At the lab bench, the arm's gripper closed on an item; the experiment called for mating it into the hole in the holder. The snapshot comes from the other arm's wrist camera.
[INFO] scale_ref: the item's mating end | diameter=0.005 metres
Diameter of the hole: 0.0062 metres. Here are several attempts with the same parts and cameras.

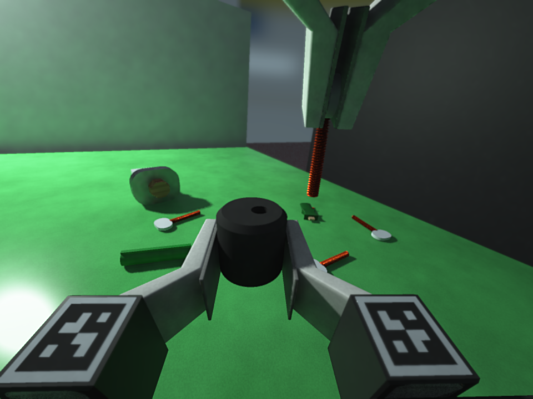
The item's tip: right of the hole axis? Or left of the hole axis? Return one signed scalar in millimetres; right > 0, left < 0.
20
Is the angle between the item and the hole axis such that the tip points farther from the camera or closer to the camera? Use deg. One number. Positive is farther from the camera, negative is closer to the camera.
0
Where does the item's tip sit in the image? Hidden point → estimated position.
(312, 195)

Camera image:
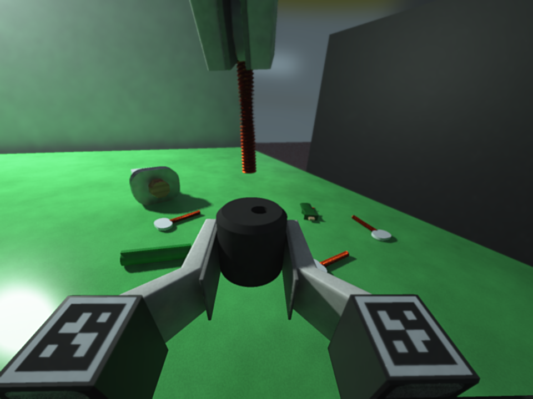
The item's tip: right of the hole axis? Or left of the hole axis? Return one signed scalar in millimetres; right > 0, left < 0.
-4
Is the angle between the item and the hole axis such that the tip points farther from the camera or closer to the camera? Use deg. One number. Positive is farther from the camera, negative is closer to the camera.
0
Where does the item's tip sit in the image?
(249, 171)
